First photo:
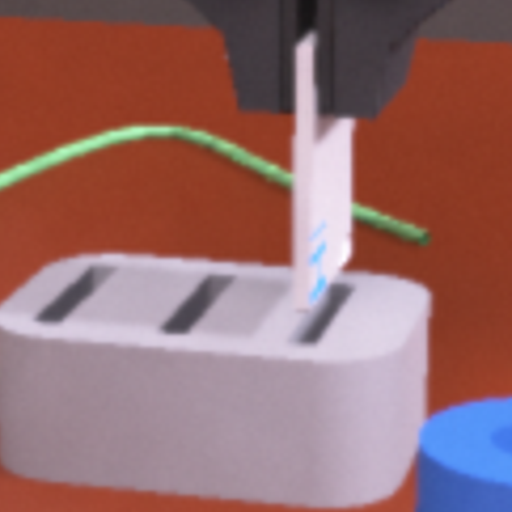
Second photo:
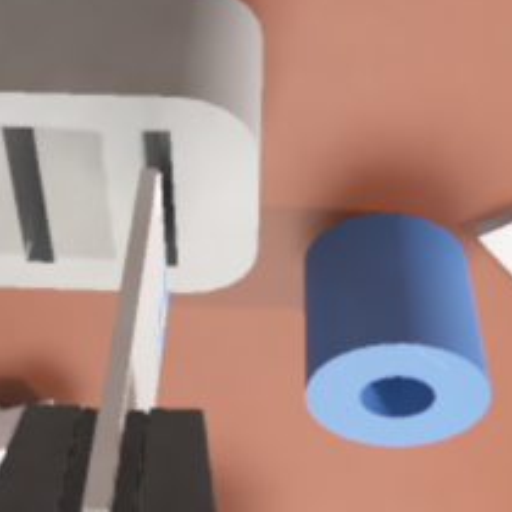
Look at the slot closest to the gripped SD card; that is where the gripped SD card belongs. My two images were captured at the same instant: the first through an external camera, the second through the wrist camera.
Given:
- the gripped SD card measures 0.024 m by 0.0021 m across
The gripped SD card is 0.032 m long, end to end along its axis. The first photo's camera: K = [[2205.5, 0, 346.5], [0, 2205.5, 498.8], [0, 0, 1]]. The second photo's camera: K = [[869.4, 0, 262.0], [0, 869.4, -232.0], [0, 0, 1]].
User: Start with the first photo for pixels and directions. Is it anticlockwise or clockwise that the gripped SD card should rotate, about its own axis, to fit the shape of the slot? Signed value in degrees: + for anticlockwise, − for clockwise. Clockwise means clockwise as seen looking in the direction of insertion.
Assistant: 0
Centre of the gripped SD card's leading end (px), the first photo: (322, 282)
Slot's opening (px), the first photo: (322, 313)
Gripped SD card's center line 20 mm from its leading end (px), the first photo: (325, 125)
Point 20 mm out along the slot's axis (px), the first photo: (325, 157)
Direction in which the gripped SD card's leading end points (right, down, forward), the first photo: [-0.02, 0.92, 0.39]
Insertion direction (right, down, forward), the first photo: [-0.02, 0.92, 0.38]
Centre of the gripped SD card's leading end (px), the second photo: (155, 234)
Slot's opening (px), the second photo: (159, 202)
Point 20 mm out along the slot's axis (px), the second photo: (134, 376)
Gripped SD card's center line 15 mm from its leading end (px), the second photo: (135, 368)
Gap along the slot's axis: 4 mm
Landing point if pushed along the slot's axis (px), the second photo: (159, 203)
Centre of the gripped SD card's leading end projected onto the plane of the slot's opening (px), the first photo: (322, 313)
